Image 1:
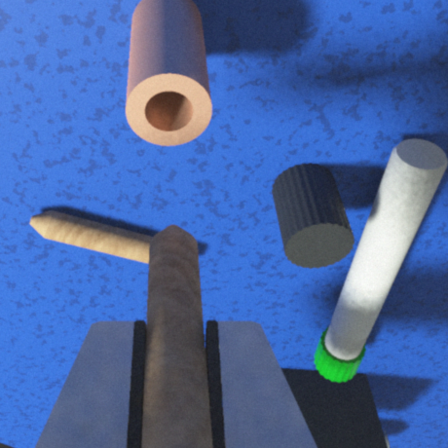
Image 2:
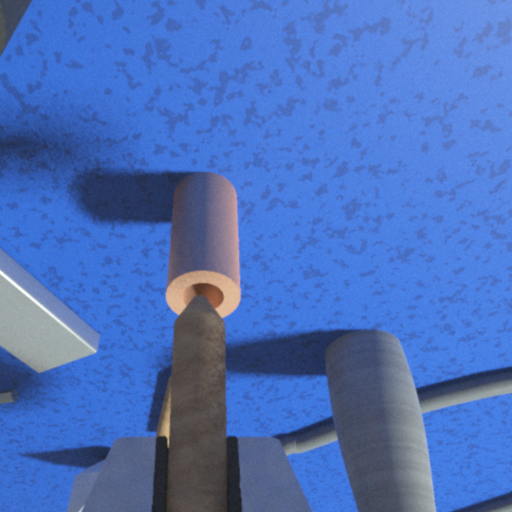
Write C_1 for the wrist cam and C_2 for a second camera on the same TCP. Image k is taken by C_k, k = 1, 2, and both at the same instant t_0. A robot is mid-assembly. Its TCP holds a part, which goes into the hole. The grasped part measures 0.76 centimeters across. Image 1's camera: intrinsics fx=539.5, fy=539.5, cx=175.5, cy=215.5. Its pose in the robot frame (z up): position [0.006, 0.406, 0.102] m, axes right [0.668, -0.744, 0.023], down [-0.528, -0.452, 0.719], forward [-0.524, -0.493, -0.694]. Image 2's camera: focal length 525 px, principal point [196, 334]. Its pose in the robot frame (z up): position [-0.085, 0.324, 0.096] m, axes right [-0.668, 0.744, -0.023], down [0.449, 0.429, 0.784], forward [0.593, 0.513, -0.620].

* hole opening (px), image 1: [168, 111]
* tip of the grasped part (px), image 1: [173, 229]
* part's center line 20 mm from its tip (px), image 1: [174, 322]
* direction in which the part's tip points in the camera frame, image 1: [-0.02, -0.60, 0.80]
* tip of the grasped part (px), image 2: [200, 299]
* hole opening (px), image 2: [203, 297]
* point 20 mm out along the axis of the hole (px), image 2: [201, 387]
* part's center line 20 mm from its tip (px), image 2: [198, 426]
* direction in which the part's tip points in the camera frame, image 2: [0.02, -0.88, 0.48]
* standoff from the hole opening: 13 mm
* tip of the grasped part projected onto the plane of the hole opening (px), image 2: [201, 241]
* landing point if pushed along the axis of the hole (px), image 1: [171, 176]
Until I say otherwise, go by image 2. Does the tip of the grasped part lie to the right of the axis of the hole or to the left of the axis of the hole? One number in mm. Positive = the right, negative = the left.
-1
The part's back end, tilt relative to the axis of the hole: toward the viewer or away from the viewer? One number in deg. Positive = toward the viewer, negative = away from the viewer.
-9
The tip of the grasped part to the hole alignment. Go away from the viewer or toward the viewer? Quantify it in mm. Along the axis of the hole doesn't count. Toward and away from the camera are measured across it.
14 mm away
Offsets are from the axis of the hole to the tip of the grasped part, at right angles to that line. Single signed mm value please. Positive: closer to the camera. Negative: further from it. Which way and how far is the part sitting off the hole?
14
